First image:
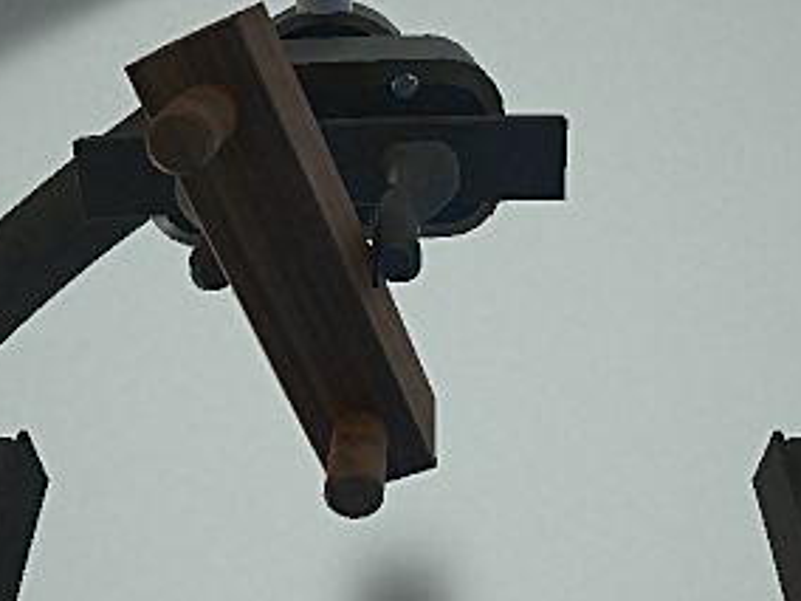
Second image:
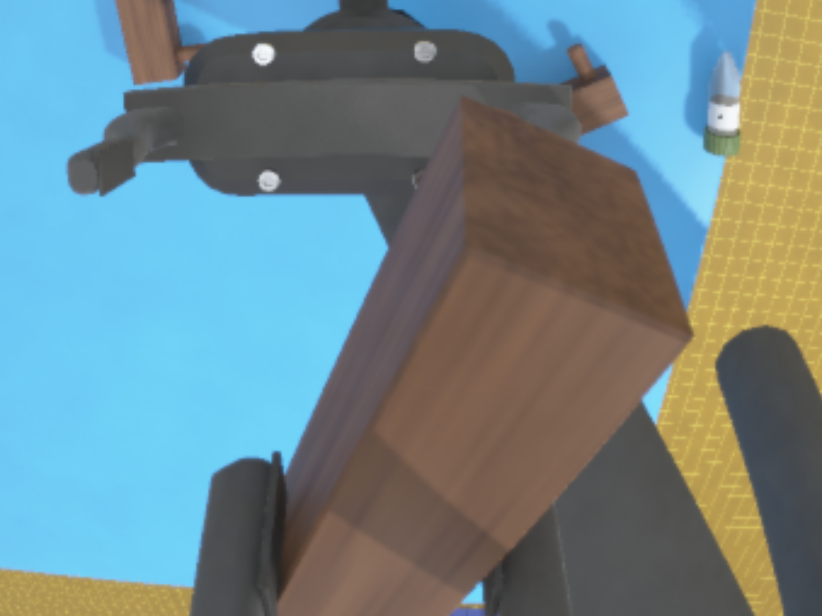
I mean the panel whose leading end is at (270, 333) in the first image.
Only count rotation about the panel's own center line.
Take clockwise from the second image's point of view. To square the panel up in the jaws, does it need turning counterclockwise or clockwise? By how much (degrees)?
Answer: counterclockwise, 20.4 degrees
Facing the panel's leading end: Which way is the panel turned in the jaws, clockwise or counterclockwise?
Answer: counterclockwise
